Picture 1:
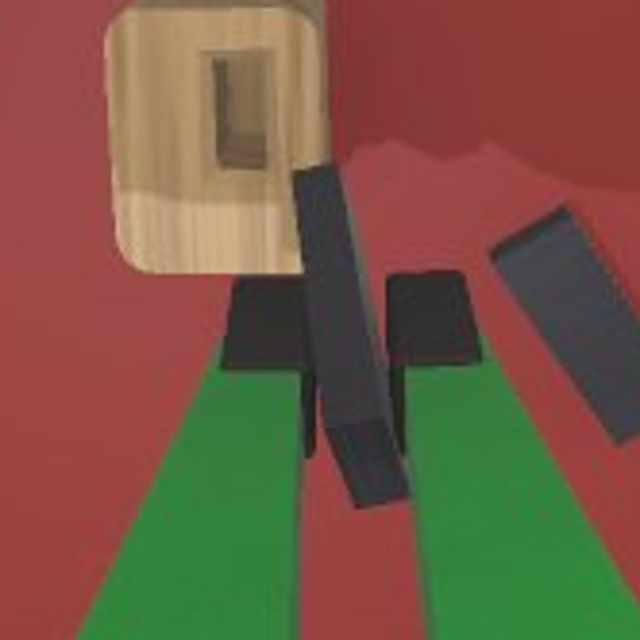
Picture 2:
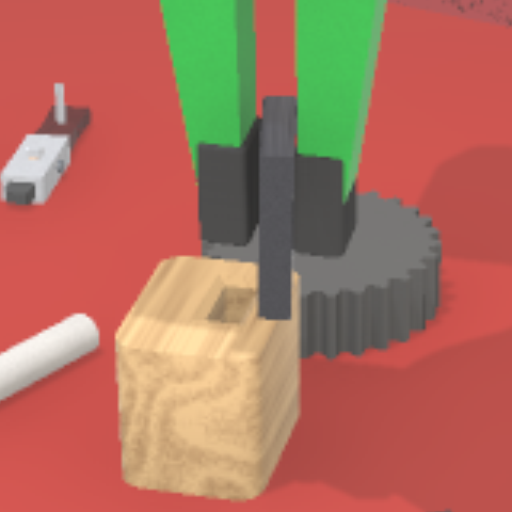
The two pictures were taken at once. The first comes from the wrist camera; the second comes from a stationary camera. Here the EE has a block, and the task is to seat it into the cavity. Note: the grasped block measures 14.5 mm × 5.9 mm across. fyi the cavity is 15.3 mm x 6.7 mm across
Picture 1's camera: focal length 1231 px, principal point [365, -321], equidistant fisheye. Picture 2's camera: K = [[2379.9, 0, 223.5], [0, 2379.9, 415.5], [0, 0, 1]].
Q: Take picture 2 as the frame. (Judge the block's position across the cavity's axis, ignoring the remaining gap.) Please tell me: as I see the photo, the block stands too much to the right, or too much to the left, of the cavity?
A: Too much to the right
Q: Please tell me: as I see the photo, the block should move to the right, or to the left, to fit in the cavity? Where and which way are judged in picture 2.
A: To the left
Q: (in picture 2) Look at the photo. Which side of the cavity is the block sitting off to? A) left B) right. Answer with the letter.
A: B
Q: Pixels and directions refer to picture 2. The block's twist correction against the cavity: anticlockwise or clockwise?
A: The twist correction is clockwise.
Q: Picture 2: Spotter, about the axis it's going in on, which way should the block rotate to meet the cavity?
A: Clockwise
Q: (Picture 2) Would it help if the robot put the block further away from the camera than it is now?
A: Yes
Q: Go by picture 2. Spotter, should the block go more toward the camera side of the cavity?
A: No
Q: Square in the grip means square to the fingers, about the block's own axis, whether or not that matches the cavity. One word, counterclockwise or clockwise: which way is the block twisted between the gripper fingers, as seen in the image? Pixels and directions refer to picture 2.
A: counterclockwise
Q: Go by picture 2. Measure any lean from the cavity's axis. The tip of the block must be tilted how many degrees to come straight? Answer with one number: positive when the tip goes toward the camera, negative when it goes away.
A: +20.1°
